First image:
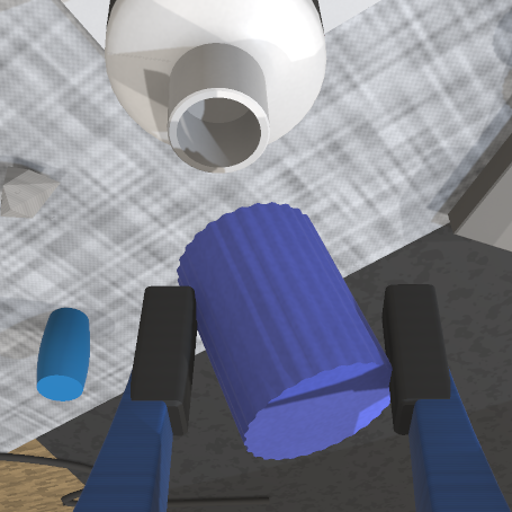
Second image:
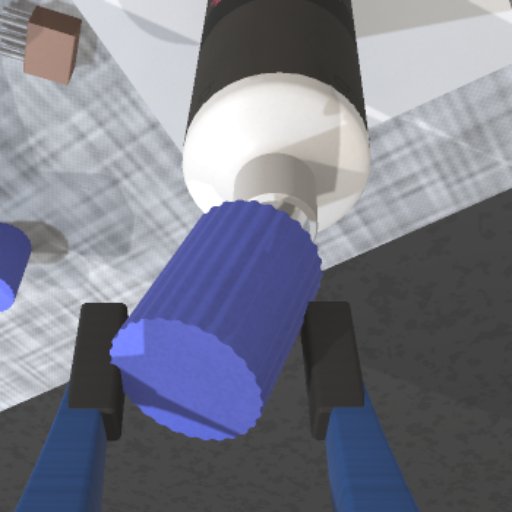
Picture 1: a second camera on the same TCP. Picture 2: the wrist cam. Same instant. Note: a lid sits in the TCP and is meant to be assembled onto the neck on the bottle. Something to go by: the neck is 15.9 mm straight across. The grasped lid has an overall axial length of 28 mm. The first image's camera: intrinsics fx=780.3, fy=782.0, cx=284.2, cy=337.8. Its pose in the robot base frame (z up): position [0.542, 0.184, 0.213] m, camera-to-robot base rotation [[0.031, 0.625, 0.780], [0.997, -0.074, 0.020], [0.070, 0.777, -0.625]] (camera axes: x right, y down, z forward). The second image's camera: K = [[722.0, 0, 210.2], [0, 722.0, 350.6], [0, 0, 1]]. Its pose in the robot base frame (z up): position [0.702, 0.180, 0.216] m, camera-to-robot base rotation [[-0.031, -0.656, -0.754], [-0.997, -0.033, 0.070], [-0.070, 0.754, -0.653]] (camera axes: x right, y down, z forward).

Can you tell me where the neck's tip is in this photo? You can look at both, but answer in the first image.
x=219, y=134
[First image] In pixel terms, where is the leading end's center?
x=247, y=257
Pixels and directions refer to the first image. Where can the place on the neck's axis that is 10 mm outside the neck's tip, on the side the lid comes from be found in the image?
x=220, y=175
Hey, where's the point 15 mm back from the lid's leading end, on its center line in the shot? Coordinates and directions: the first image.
x=284, y=334
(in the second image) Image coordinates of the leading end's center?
x=255, y=260
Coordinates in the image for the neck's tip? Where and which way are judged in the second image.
x=274, y=229
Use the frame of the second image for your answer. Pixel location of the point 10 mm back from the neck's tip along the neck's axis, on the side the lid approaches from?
x=273, y=266
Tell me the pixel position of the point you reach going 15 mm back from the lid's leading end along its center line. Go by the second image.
x=220, y=319
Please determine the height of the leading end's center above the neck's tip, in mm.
18
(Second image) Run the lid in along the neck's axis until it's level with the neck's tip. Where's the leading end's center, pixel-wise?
x=258, y=189
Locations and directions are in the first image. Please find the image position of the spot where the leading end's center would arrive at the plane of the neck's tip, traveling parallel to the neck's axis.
x=242, y=177
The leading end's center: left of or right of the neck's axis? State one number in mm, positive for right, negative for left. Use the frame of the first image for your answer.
3
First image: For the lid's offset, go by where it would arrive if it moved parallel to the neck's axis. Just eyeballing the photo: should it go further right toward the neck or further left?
It should go further left.
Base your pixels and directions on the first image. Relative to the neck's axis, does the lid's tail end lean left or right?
Right
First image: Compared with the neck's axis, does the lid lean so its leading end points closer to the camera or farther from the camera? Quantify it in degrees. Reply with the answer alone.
4 degrees closer
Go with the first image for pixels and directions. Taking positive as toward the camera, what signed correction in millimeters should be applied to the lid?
+9 mm
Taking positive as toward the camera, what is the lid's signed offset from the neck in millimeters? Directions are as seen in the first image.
-9 mm
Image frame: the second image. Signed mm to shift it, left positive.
-3 mm
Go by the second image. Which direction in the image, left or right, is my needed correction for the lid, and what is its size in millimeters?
Right, 3 mm
